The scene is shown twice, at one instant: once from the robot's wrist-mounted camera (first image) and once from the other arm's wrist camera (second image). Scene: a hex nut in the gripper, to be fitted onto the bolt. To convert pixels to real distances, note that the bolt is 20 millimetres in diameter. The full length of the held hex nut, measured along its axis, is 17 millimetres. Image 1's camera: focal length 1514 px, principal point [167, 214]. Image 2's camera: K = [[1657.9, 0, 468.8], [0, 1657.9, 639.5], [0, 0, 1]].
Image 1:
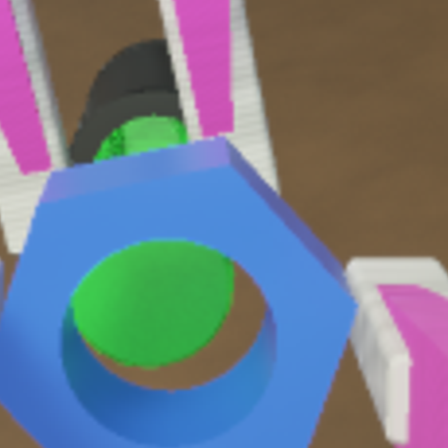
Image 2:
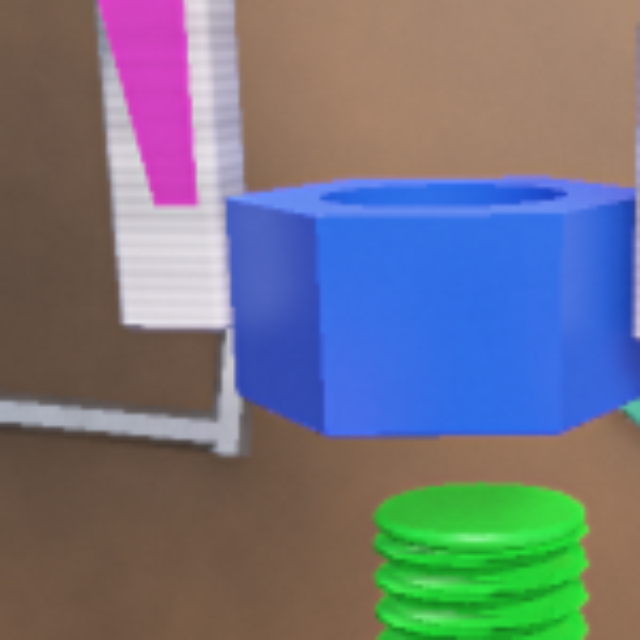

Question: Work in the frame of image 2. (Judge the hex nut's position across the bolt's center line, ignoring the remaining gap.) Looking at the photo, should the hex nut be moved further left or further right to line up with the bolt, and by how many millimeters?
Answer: Further right, 2.8 mm
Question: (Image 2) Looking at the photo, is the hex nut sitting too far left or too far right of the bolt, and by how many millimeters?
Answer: Too far left, 2.8 mm
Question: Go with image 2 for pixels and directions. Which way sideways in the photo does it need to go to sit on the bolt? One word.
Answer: right
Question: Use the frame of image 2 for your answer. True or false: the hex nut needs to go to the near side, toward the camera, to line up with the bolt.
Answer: False
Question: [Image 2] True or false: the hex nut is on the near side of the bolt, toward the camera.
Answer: True
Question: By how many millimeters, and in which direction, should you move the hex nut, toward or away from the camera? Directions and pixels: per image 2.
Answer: 1.4 mm away from the camera
